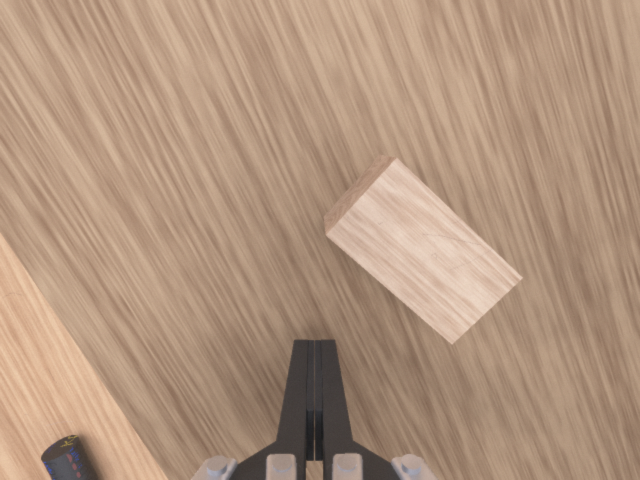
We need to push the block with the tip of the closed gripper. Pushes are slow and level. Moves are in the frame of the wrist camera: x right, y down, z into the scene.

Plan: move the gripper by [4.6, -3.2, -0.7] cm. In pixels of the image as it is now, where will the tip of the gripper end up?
[436, 282]

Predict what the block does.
It slides, and turns counterclockwise by about 35° (seen from above).

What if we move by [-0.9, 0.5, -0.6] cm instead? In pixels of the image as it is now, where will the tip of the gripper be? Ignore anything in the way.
[291, 379]

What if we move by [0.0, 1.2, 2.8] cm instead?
[315, 366]
